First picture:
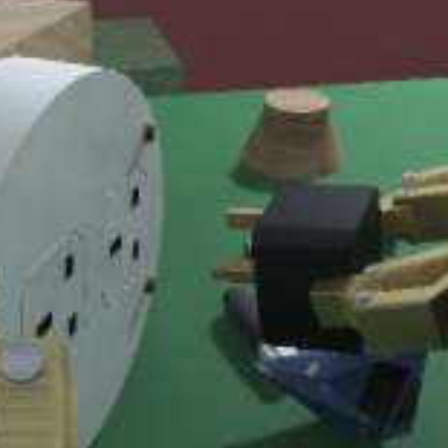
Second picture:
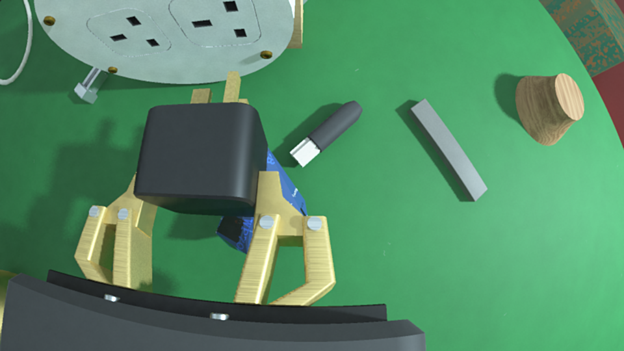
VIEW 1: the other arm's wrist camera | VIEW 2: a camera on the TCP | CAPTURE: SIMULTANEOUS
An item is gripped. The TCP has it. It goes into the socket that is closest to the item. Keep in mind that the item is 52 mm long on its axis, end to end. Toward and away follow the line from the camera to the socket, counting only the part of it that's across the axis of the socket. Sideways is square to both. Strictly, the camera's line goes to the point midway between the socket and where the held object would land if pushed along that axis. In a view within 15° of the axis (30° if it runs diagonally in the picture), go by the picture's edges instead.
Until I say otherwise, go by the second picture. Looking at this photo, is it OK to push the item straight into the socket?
Not yet. Tilt the item's tail end 3 degrees right and 8 degrees farther from the camera, pivoting on its tip. Shift the item 5.8 mm left and 1.7 mm closer to the camera. Then slide it straight in.

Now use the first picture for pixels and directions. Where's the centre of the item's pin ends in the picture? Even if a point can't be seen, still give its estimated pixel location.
(221, 258)

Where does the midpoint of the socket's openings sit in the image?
(124, 236)

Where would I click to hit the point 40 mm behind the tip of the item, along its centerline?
(334, 266)

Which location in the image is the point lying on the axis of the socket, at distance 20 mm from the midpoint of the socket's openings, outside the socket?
(177, 247)

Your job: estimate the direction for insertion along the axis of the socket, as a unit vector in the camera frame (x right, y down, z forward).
[-0.94, -0.19, 0.29]

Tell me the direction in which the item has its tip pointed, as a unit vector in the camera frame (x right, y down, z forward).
[-0.93, -0.05, 0.37]

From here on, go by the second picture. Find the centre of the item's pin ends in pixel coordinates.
(219, 89)

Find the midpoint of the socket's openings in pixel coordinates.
(216, 22)

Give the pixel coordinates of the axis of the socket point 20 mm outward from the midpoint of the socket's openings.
(210, 57)

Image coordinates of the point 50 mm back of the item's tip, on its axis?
(204, 203)

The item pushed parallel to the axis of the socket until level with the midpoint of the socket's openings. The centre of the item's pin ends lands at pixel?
(228, 25)

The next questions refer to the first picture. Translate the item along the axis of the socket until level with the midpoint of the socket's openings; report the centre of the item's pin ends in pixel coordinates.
(130, 239)
